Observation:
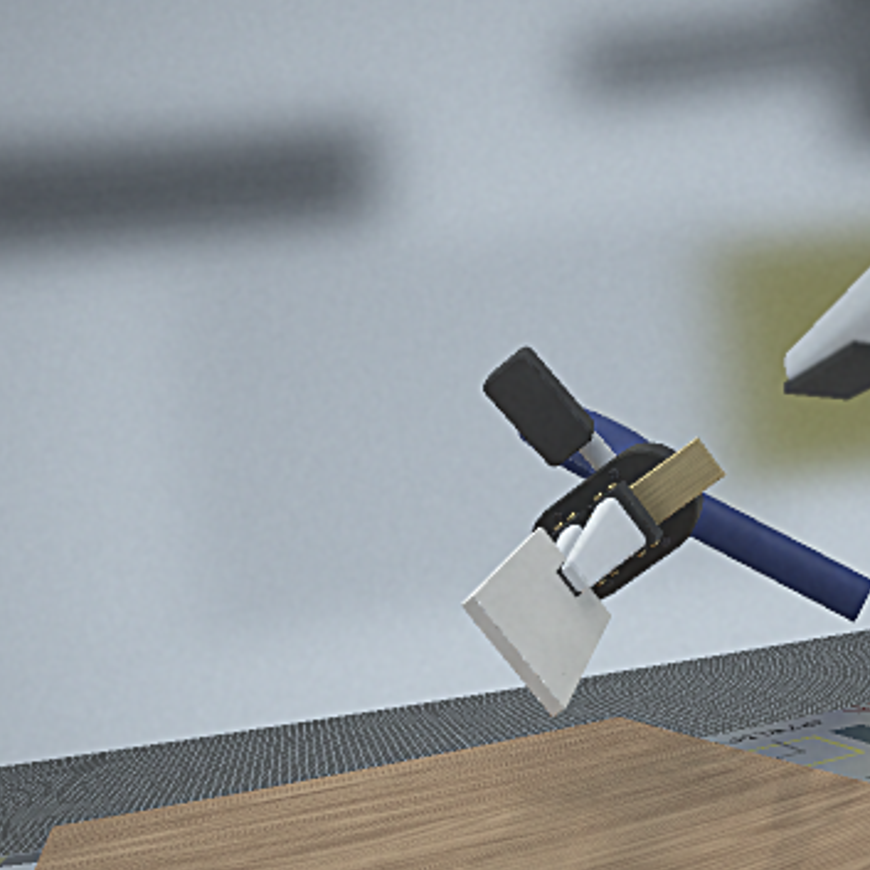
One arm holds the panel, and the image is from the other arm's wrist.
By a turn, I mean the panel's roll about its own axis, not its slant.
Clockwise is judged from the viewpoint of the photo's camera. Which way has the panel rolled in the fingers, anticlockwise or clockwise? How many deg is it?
0°
